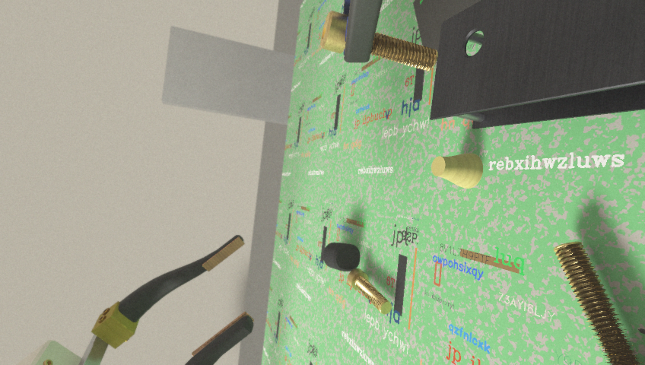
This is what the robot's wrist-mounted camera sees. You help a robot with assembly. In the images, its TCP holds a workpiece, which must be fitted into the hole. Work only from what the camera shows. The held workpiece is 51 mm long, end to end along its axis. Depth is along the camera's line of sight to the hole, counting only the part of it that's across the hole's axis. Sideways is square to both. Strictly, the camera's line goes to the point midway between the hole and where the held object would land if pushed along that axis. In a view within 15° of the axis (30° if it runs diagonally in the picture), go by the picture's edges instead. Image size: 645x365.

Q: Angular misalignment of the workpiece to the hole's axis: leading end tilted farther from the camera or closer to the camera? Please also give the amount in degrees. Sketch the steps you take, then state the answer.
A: Leading end at (432, 60)
50 mm back along its center line: (327, 30)
If it were straight, that would be at (331, 32)
The difference has a component of 5.8 px farther from the camera
At about 0.72 px/mm, that's 5.8 / 0.72 = 8.1 mm
Its rear end leans asin(8.1 / 50) = 9° that way, so its leading end points closer to the camera
Answer: 9° closer
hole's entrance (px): (472, 42)
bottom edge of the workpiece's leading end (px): (428, 71)
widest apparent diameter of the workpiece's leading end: 23 px
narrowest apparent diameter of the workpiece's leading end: 9 px
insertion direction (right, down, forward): [0.93, 0.11, 0.34]
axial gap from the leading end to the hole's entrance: 18.0 mm
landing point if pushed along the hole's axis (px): (463, 69)
